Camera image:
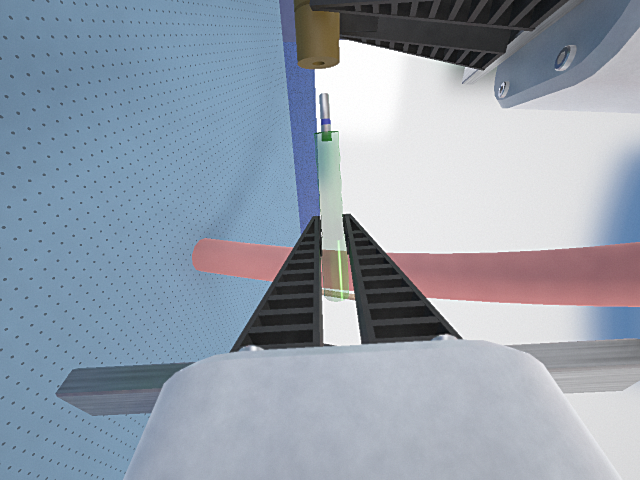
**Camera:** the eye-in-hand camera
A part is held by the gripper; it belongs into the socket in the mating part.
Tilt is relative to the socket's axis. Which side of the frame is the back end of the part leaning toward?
Right
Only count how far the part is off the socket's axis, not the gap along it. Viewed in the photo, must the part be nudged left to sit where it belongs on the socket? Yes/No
Yes
